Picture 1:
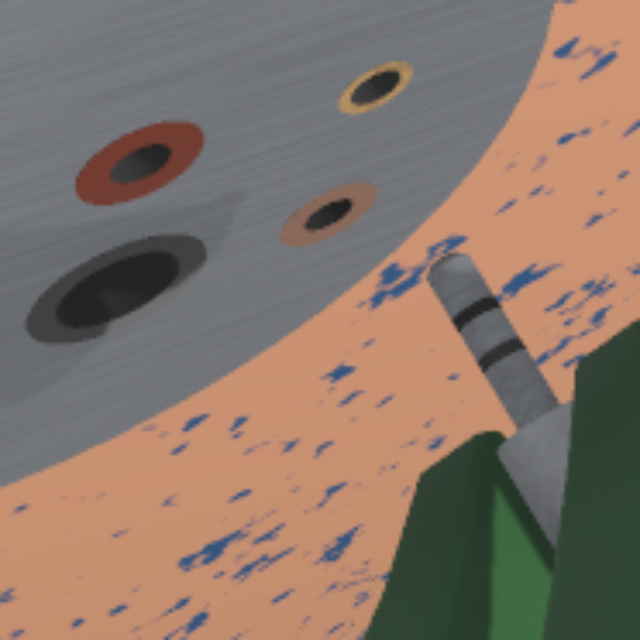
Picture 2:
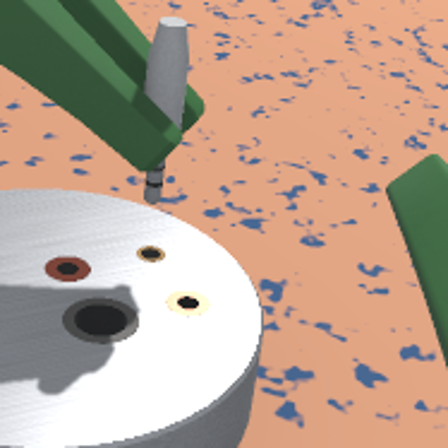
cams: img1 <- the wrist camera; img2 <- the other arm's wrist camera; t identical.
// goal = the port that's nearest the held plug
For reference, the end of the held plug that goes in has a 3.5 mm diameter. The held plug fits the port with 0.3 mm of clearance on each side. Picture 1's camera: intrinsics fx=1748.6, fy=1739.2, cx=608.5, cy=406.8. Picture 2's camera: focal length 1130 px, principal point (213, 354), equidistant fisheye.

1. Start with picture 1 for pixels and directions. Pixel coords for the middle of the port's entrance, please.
(375, 87)

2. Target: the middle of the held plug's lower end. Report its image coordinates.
(444, 261)

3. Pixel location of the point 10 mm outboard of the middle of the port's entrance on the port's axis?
(443, 199)

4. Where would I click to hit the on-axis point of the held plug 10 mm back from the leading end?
(515, 378)

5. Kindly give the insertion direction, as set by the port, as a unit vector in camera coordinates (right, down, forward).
[-0.51, -0.84, 0.21]

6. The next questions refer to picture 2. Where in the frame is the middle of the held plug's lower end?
(151, 201)

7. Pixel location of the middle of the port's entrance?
(150, 254)

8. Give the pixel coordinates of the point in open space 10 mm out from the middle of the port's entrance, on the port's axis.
(154, 212)

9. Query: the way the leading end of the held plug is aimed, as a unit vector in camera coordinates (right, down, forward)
[-0.13, 0.78, 0.61]

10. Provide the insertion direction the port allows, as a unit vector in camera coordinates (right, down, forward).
[-0.11, 0.79, 0.61]

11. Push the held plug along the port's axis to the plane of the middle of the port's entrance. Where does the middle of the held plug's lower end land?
(146, 259)

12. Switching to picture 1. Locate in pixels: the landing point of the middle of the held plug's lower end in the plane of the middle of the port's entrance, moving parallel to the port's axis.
(351, 106)

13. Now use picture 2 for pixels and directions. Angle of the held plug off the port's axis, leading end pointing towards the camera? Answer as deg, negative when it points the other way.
-1

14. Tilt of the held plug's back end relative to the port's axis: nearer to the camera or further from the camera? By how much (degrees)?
Nearer, 1°

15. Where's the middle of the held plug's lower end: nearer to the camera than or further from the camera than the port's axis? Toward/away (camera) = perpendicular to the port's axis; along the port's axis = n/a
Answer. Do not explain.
Nearer

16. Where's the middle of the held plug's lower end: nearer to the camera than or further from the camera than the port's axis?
Nearer
